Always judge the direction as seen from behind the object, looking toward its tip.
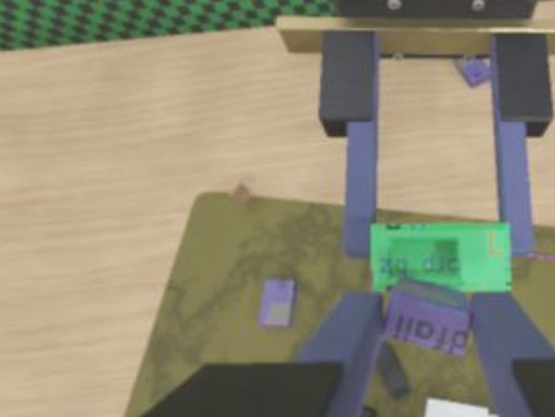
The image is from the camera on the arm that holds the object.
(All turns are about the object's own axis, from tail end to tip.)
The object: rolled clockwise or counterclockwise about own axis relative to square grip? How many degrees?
clockwise, 16°

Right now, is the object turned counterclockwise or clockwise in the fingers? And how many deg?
clockwise, 16°
